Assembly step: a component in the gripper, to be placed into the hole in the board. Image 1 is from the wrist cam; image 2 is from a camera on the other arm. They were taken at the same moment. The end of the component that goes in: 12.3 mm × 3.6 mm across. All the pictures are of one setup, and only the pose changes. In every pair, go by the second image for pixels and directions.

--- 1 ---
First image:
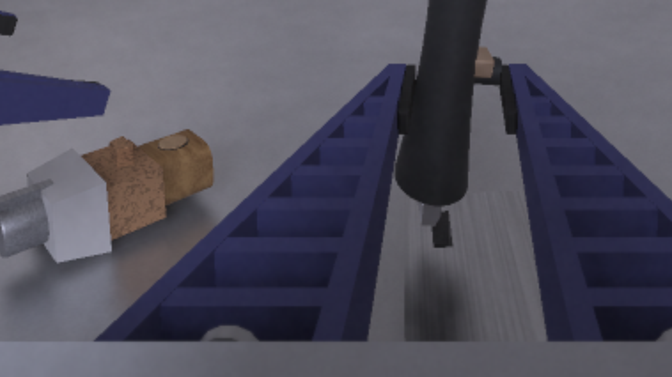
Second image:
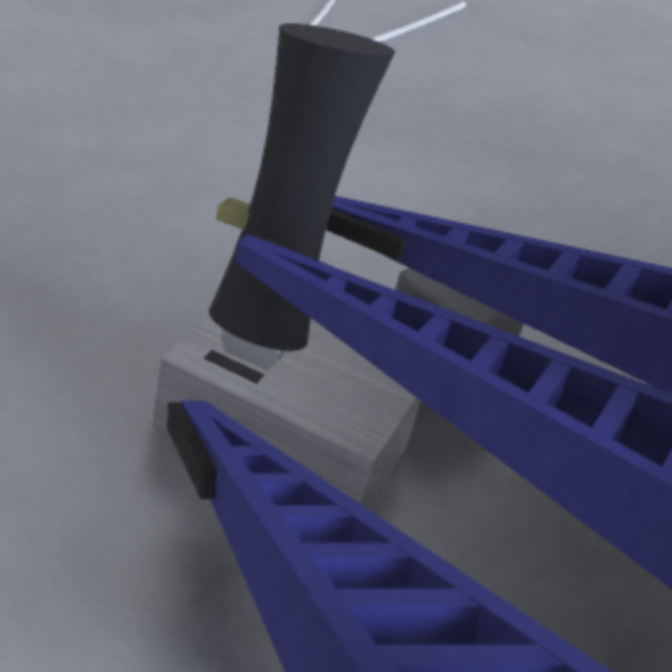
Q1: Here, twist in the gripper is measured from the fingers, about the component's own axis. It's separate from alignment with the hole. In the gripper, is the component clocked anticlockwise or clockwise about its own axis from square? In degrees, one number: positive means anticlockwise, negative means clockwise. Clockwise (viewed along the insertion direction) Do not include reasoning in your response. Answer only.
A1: 9
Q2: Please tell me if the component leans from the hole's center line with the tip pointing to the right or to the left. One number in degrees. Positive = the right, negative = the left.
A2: -4
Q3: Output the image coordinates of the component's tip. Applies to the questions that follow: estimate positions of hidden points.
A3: [248, 358]
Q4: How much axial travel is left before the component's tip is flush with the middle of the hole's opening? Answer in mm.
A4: 7 mm

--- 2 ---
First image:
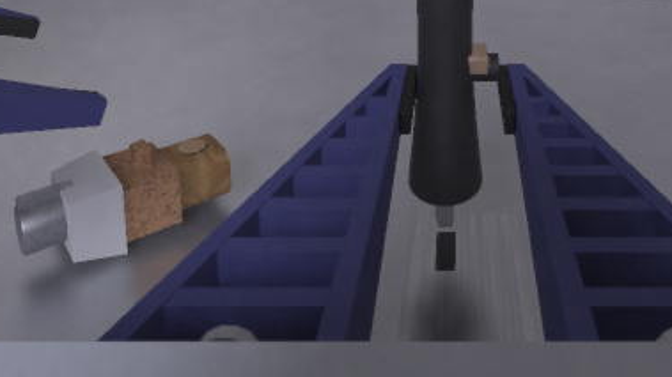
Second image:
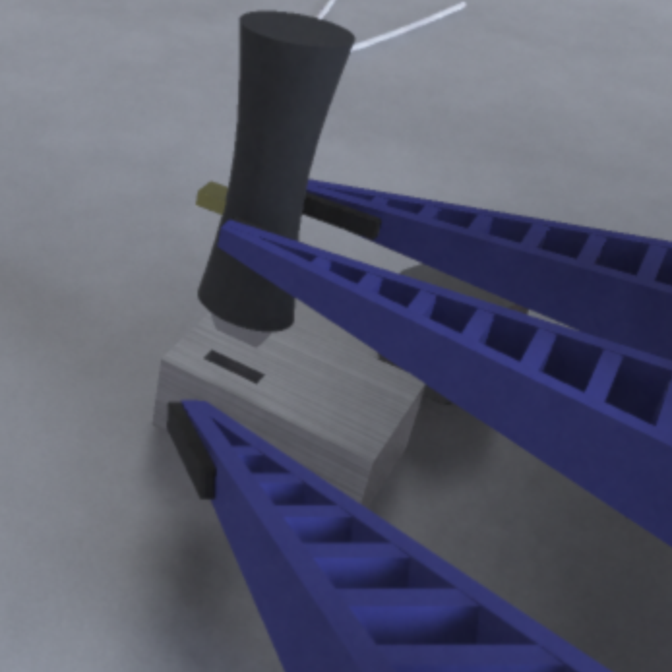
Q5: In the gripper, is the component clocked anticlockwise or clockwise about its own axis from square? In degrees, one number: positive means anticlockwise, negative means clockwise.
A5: 0
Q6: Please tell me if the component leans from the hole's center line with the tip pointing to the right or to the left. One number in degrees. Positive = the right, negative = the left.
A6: 0
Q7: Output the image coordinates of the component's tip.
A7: [239, 335]
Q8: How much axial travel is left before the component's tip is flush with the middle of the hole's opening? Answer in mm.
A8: 8 mm

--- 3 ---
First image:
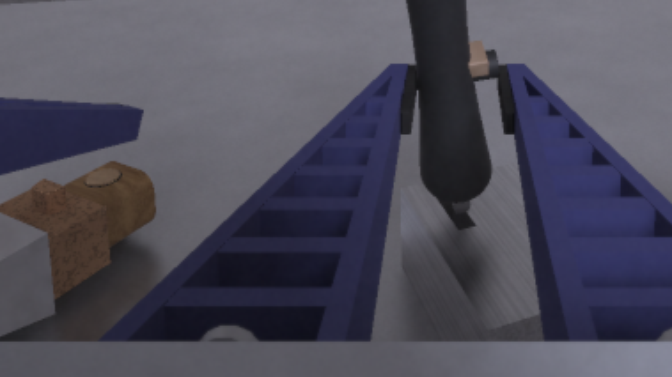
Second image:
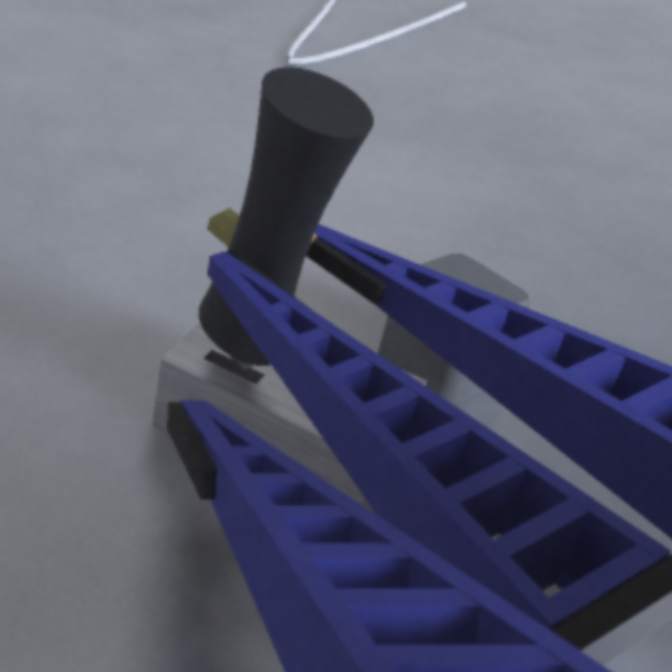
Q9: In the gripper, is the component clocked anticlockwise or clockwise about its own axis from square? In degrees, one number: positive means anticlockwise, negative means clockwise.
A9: 8
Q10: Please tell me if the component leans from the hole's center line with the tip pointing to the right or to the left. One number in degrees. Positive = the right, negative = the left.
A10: -5
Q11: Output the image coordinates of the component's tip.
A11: [233, 352]
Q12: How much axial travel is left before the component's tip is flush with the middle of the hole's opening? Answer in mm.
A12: 2 mm

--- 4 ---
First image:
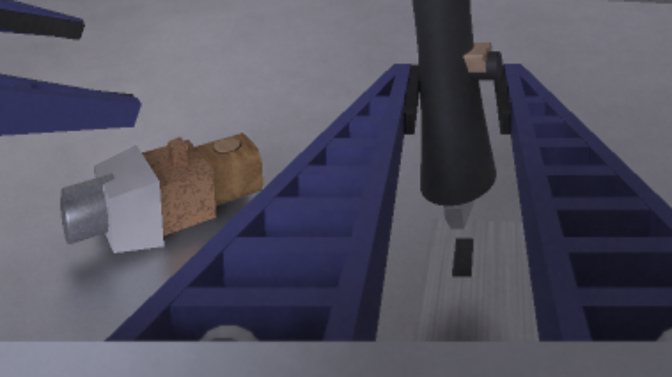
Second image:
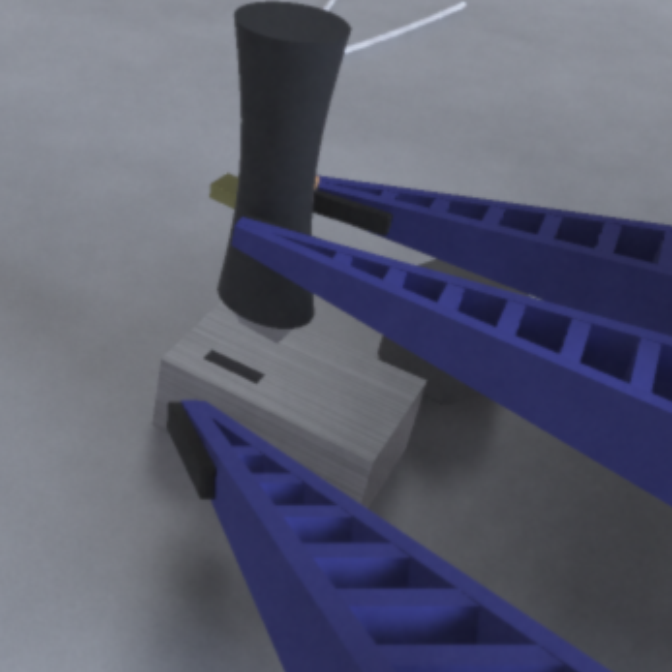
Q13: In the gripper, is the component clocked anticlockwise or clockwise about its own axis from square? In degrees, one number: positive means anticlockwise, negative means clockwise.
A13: -13
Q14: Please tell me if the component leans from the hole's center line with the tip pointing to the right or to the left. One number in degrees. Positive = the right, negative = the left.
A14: 4
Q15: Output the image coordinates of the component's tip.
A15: [261, 329]
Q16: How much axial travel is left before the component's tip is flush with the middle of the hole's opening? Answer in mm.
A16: 12 mm

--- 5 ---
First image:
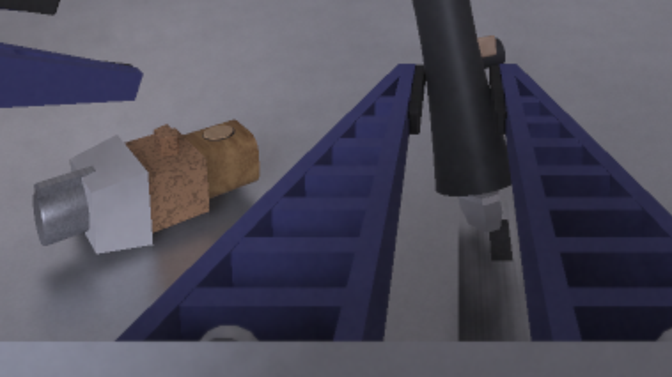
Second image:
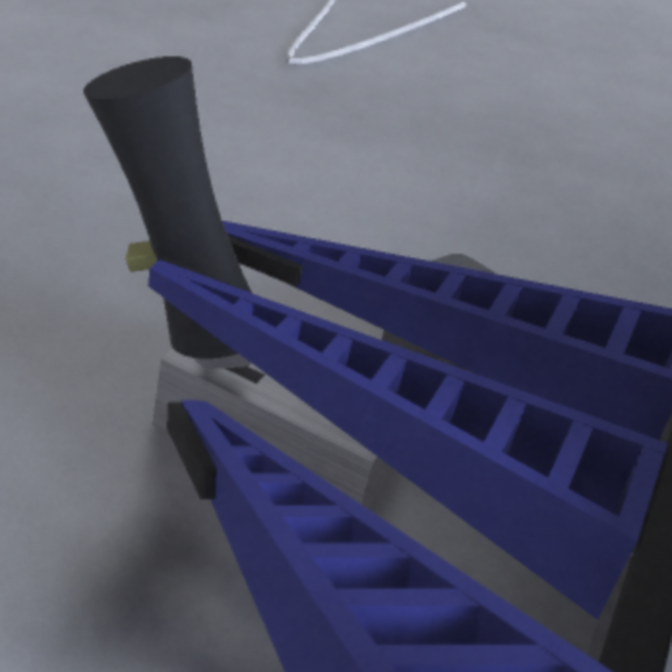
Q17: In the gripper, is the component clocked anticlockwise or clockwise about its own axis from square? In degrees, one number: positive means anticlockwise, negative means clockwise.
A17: 22
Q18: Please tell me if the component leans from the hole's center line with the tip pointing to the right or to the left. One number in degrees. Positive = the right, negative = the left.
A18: 21
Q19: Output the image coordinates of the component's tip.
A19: [228, 363]
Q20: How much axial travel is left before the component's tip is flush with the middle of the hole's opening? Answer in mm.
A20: 3 mm
